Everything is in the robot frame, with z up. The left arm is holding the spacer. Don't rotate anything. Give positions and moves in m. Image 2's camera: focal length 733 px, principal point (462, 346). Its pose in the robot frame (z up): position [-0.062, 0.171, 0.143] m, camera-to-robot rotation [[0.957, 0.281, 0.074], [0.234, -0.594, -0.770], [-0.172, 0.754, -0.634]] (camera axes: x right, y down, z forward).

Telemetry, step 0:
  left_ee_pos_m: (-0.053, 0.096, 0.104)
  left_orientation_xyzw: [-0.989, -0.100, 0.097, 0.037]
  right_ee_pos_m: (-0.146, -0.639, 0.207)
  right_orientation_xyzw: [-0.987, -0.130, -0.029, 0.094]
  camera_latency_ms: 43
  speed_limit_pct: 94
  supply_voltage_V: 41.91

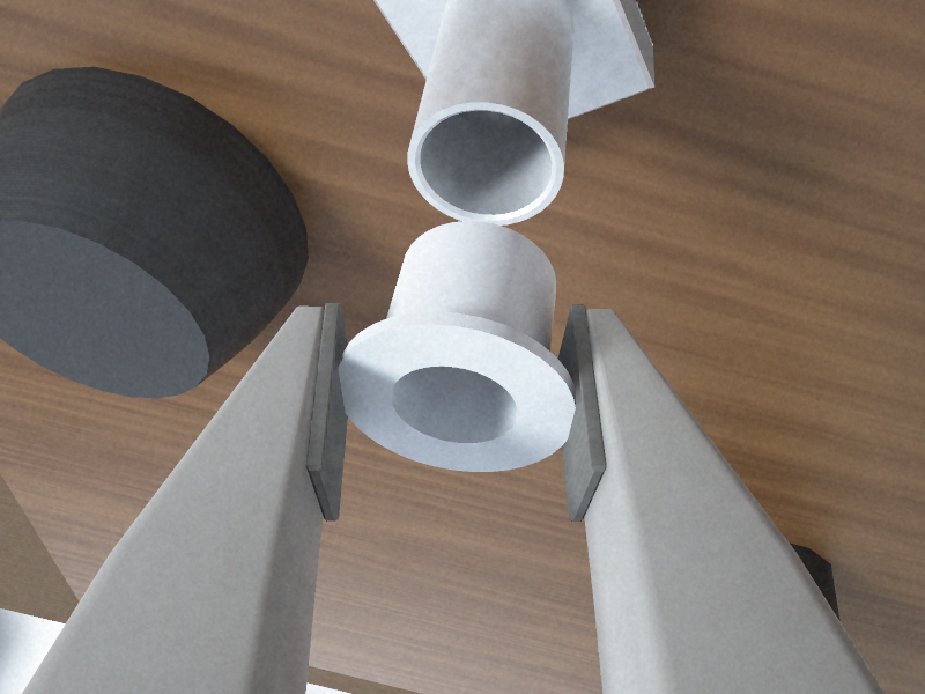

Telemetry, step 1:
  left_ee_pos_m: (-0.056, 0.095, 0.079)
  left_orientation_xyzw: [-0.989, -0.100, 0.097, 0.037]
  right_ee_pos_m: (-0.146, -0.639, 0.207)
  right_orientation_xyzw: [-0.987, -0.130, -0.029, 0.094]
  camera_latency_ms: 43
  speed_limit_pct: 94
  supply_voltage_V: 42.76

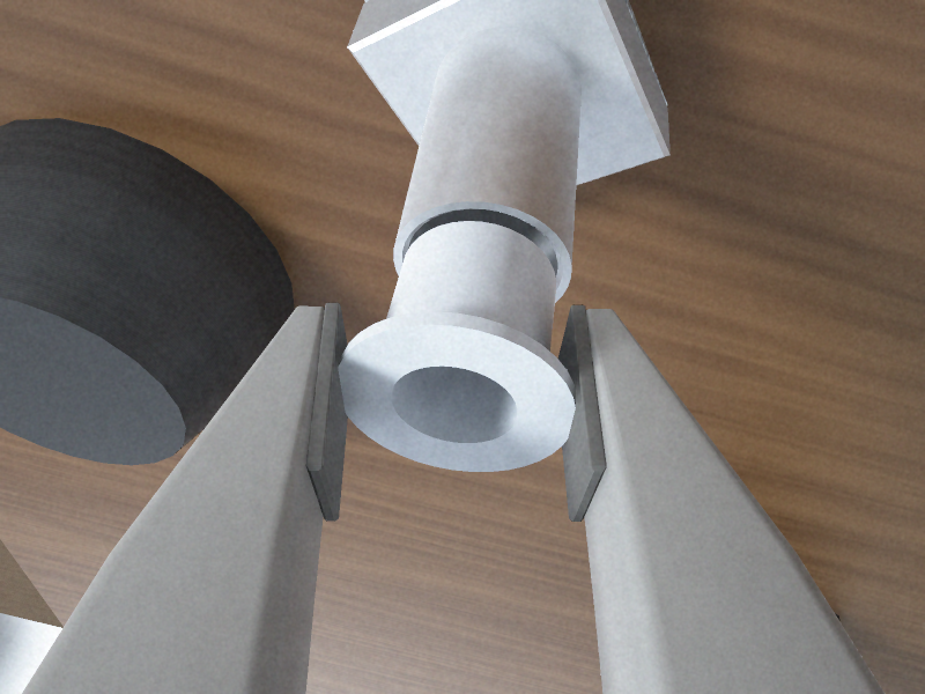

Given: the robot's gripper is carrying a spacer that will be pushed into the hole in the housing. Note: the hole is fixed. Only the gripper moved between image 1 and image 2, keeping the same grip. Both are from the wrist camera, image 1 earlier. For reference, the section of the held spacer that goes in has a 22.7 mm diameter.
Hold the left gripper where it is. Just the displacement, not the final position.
(0.000, 0.000, 0.000)
